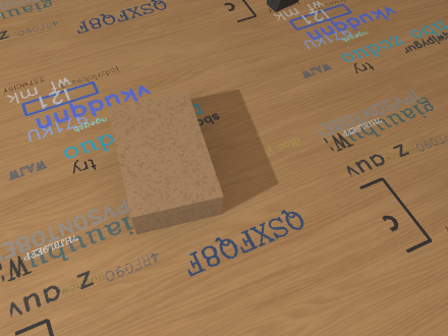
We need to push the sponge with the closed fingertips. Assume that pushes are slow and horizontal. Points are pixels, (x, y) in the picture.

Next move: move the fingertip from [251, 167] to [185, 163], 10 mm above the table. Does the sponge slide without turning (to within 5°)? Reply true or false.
true
